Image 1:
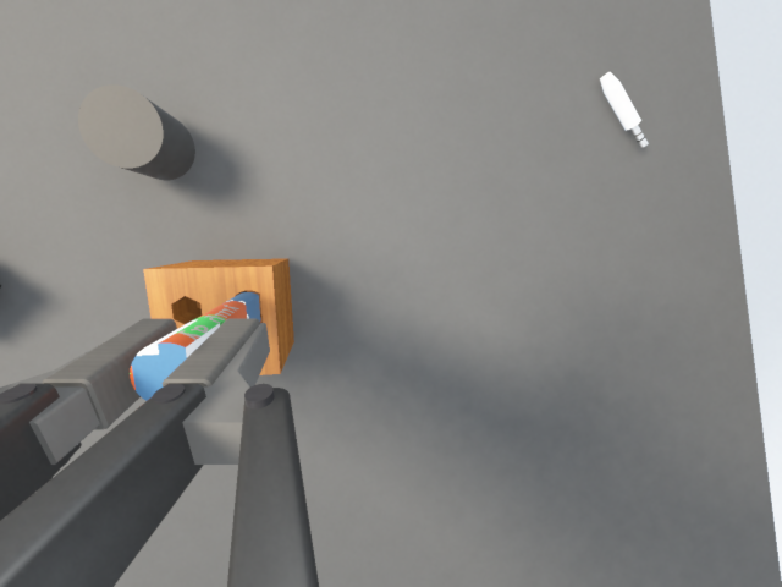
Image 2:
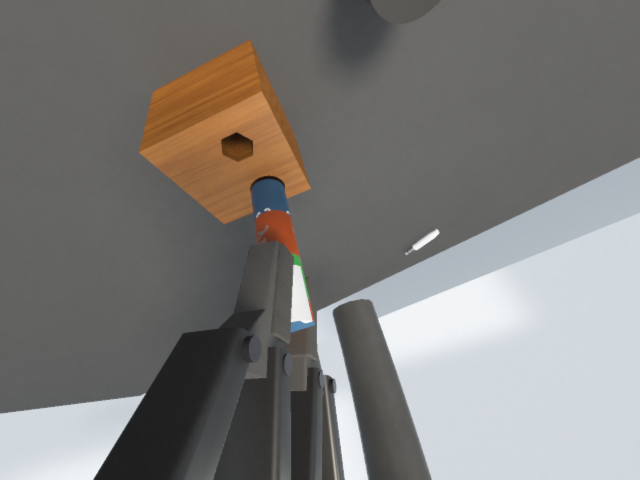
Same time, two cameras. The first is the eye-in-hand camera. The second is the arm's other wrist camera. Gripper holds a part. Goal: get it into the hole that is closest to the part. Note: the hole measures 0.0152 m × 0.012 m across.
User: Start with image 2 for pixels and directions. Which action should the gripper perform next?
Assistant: It's lined up and straight, so push it straight in.
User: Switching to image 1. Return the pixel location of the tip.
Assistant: (249, 310)
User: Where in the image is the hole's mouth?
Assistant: (249, 308)
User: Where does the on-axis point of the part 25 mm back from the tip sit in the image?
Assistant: (226, 328)
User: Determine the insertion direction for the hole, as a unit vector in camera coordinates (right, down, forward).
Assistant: [-0.13, -0.18, 0.98]
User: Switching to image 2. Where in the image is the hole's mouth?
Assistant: (267, 189)
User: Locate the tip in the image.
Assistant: (268, 192)
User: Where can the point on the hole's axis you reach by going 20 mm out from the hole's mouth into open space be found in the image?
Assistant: (274, 225)
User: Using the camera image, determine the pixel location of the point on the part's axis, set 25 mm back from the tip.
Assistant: (276, 238)
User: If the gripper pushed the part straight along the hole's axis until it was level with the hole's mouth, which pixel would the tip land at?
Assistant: (267, 189)
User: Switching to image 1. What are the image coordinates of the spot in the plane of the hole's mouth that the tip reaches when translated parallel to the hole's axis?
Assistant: (250, 309)
